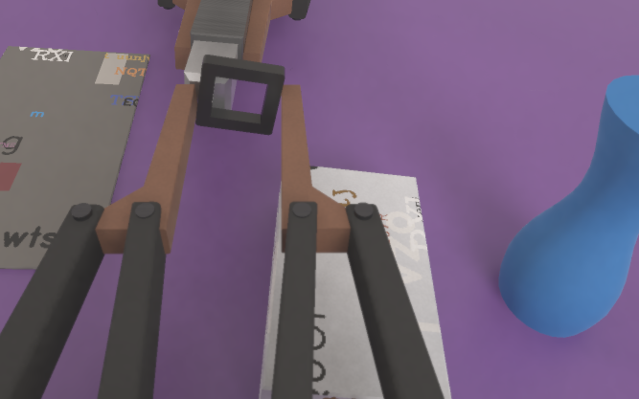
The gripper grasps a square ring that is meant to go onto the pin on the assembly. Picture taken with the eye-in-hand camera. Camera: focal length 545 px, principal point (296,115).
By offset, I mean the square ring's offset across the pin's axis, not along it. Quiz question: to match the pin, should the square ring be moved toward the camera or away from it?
Away from it
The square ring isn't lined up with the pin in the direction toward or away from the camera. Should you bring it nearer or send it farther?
Farther
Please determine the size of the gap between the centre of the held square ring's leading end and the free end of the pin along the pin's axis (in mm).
1.0 mm
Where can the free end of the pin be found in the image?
(207,96)
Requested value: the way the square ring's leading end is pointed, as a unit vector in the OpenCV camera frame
[-0.02, -0.65, 0.76]
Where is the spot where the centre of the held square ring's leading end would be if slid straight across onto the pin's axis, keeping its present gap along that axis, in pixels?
(206,98)
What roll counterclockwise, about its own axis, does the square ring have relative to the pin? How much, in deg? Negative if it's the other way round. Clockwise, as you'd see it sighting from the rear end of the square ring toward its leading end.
-6
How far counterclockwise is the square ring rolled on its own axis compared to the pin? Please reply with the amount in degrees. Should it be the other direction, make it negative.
-6
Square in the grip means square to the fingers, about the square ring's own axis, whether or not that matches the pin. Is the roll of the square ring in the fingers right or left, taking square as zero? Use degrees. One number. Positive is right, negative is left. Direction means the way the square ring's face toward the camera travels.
10
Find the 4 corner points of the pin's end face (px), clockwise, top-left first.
(189,80), (224,83), (224,111), (190,108)
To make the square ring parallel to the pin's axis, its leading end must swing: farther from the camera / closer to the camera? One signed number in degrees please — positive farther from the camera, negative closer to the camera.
1
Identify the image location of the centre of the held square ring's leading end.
(239,91)
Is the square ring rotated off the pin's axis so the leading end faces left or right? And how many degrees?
Left, 3°
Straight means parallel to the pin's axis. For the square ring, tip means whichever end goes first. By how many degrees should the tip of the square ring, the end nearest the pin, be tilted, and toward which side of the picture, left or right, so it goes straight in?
3° to the right
